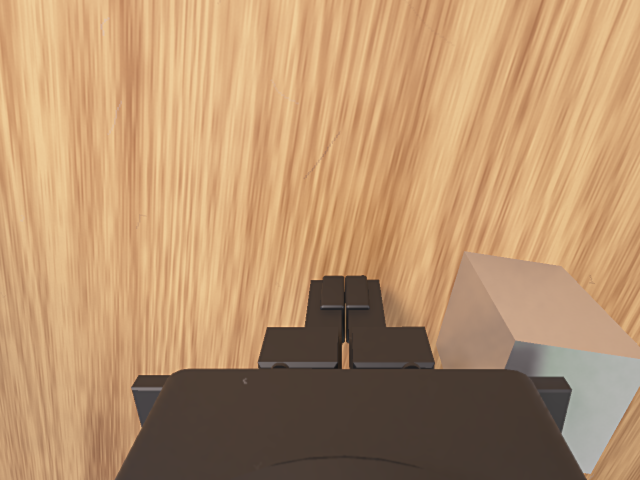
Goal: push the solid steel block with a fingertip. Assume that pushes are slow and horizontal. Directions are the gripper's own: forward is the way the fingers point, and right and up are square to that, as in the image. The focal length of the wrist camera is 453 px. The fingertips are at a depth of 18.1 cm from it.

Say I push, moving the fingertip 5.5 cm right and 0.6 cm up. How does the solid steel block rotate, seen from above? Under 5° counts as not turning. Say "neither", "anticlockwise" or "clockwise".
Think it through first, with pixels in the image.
The push goes from (345, 292) to (486, 279).
In the image, it goes mostly right.
The center of mass is at (520, 350). Projected to the push's height, it's at (499, 314).
The push's line passes above the center of mass.
Pushing right, above the center of mass, turns it clockwise.
Answer: clockwise
